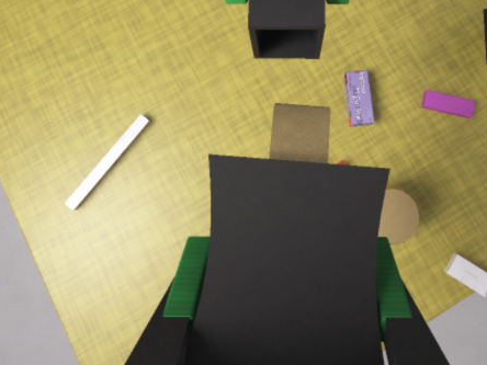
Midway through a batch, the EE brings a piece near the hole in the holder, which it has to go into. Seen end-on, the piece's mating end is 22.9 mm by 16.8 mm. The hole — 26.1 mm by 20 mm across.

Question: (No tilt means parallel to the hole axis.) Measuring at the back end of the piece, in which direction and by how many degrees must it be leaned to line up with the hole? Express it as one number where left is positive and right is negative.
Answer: -4°
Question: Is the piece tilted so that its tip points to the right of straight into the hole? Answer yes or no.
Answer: yes
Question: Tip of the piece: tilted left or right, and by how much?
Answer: Right by 4°
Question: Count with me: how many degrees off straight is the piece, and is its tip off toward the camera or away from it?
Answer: 4 degrees, away from the camera.
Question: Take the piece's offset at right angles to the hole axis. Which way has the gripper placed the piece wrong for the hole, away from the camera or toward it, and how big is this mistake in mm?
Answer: Toward the camera, 4 mm.
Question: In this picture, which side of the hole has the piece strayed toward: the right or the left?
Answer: It has strayed toward the right.
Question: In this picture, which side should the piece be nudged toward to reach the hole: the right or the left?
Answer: It should be nudged toward the left.
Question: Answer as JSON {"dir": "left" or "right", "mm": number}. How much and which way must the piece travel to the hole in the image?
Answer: {"dir": "left", "mm": 5}
